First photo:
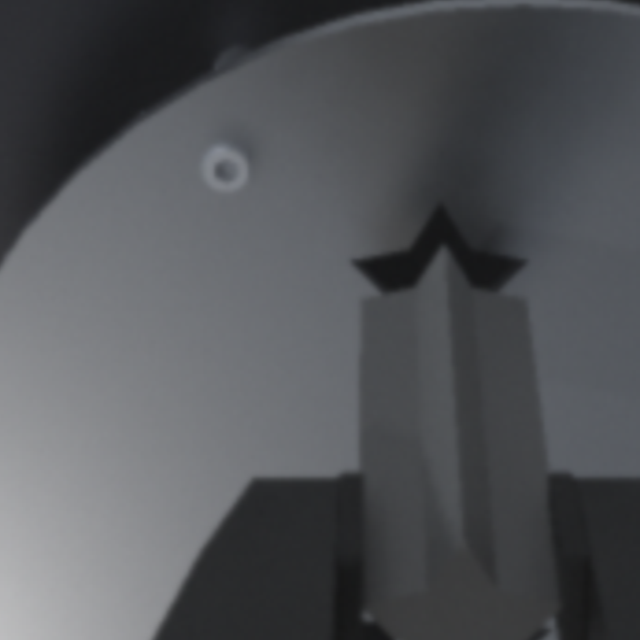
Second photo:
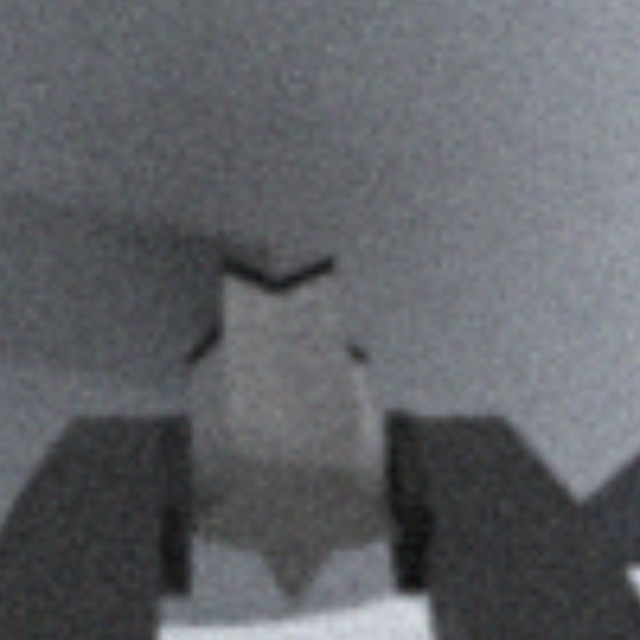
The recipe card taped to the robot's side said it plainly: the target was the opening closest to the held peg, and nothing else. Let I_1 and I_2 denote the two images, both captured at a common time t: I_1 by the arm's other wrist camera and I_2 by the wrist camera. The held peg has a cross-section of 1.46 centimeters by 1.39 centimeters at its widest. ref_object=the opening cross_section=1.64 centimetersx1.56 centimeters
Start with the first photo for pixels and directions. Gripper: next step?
It's lined up and straight, so slide it straight in.
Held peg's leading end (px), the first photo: (443,322)
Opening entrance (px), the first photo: (439,286)
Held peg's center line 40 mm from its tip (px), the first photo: (459,593)
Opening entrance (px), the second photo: (277,332)
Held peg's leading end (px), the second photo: (276,346)
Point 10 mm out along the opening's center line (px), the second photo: (280,360)
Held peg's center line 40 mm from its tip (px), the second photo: (292,484)
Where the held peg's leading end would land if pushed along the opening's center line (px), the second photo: (274,329)
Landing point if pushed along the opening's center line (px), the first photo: (441,289)

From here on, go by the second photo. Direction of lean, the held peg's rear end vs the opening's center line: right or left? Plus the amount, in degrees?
Left, 0.1 deg
